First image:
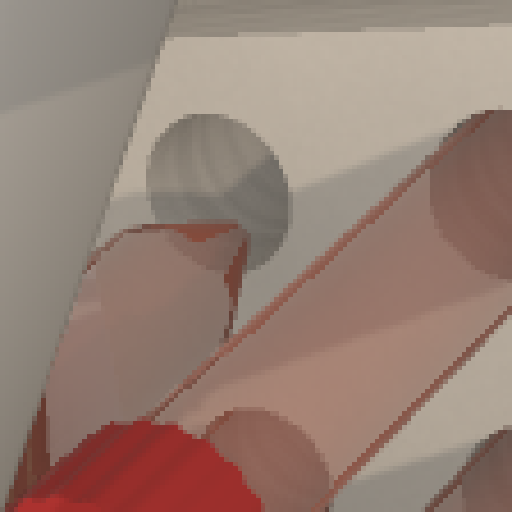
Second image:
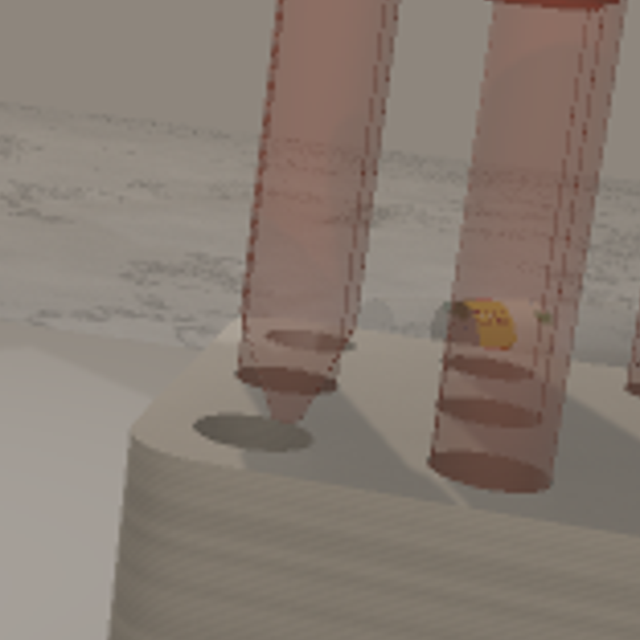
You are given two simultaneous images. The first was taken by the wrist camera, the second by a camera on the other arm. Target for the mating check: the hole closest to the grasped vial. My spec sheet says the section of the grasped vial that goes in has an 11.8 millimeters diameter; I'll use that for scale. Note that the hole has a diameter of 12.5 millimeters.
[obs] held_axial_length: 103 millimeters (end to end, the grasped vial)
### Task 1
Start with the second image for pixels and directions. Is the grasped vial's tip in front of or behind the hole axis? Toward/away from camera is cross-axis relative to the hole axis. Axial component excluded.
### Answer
Behind

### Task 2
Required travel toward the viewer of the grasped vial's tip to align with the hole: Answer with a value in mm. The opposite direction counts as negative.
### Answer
1.3

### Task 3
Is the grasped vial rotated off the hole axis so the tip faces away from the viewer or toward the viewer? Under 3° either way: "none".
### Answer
none
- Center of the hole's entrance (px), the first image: (217, 194)
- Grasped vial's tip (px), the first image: (232, 239)
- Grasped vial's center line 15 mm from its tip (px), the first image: (131, 328)
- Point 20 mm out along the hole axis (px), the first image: (79, 312)
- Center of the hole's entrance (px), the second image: (253, 432)
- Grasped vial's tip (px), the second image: (285, 418)
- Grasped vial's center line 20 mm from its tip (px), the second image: (309, 228)
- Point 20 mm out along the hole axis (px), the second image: (277, 240)
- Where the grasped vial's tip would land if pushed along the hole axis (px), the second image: (283, 432)
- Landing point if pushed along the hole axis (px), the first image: (242, 231)

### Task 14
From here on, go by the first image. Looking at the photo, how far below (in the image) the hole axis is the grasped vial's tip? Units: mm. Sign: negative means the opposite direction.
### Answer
3.3

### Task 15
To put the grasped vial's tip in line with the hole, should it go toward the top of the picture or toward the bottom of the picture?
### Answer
Up
